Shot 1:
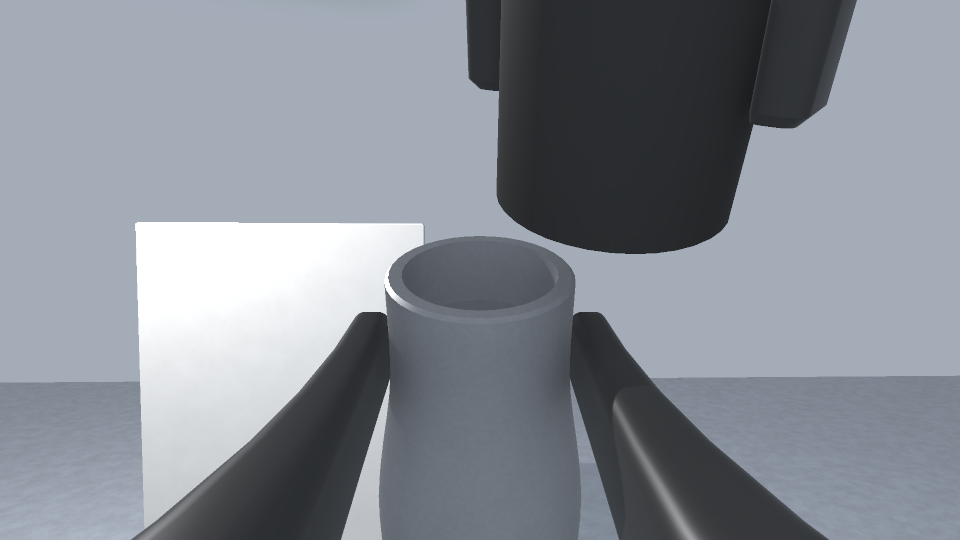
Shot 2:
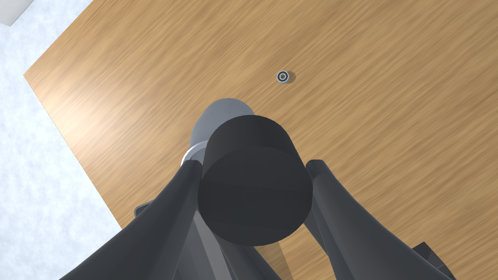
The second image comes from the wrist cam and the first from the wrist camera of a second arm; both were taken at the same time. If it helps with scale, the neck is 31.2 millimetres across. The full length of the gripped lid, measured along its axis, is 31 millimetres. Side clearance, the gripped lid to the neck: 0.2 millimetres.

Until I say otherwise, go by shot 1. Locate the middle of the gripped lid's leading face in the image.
(609, 196)

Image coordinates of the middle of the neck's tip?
(480, 271)

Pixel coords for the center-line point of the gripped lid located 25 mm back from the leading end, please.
(633, 24)

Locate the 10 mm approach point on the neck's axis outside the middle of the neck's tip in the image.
(480, 214)

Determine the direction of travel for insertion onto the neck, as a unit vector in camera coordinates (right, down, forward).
[0.00, 0.90, 0.44]

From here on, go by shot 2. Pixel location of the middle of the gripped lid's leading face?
(249, 157)

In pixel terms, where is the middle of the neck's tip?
(214, 173)

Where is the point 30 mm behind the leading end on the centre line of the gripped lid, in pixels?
(255, 198)

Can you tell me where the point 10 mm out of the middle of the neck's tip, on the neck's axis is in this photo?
(211, 183)

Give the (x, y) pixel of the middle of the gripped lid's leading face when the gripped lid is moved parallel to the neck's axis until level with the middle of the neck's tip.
(250, 147)

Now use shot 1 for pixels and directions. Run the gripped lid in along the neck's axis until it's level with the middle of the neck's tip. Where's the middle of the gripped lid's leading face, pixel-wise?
(602, 271)

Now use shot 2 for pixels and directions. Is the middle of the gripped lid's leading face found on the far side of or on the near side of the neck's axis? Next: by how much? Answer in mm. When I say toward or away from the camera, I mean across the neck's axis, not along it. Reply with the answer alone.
Near side, 15.2 mm

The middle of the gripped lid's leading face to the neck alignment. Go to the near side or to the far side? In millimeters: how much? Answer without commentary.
Far side, 15.2 mm

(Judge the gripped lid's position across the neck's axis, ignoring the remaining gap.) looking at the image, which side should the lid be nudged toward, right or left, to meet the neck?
left

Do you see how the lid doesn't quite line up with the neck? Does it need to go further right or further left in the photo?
It needs to go further left.

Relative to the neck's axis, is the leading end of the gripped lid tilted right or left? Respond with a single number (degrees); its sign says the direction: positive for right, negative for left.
-5

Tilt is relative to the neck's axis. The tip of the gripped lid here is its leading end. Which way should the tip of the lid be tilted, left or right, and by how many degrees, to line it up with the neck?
Right, 5 degrees

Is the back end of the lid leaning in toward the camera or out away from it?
away

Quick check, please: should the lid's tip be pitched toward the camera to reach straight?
No

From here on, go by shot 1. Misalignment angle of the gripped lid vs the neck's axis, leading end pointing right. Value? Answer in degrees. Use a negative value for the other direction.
-1
